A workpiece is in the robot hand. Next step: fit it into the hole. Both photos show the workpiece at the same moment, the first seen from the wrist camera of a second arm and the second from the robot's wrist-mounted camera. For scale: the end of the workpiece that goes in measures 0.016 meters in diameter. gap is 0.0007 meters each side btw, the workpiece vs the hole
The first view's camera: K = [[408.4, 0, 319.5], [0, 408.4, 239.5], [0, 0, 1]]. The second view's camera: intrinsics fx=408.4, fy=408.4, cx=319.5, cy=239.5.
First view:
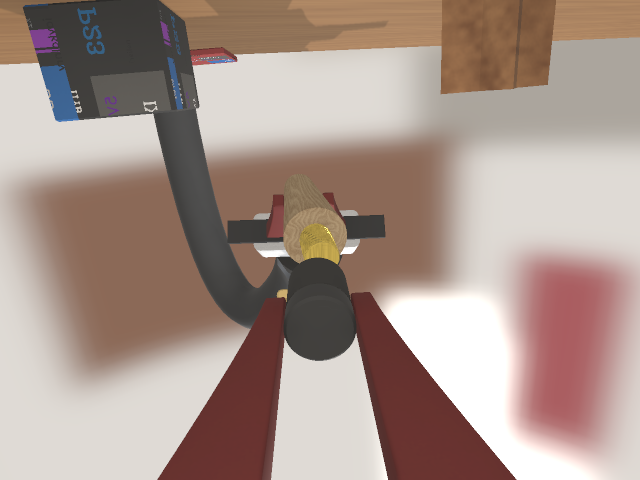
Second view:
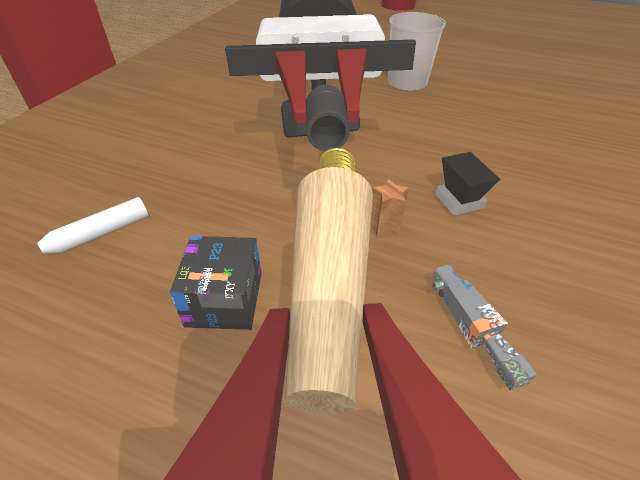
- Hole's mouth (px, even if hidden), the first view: [317, 284]
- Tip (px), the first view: [322, 258]
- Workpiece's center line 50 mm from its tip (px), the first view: [308, 217]
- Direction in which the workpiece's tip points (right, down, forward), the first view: [0.14, 0.40, -0.90]
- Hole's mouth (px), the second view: [328, 132]
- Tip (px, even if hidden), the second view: [337, 161]
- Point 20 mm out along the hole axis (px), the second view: [330, 153]
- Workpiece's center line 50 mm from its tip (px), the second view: [331, 248]
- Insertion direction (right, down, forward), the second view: [-0.03, -0.67, 0.74]
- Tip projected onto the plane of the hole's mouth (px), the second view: [333, 132]
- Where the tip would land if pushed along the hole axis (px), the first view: [324, 283]

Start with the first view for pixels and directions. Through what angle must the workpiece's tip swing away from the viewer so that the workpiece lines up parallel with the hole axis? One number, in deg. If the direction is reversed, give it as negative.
-8

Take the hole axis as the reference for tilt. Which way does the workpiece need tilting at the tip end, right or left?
Left

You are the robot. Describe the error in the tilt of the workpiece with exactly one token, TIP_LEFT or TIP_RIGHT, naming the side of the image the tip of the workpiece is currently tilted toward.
TIP_RIGHT

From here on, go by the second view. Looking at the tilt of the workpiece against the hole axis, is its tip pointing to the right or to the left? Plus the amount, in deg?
Right, 7°

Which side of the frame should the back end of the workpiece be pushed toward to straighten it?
Right
